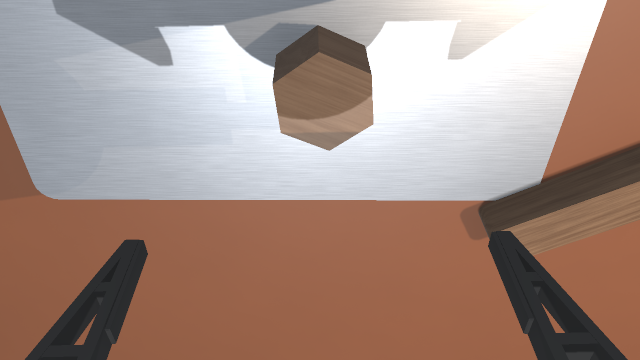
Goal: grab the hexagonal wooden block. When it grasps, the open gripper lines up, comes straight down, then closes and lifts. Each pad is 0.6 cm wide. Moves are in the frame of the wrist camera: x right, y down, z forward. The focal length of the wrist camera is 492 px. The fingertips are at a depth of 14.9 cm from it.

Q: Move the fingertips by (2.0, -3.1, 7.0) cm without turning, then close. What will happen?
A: The fingers miss it, and close on air.

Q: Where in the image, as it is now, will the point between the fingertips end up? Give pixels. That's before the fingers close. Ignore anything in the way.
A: (363, 152)

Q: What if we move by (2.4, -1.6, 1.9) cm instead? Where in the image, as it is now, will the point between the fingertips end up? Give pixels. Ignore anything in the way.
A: (389, 188)

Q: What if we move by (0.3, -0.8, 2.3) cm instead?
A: (327, 211)

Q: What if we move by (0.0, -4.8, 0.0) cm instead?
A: (318, 84)

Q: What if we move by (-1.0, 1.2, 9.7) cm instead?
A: (299, 241)
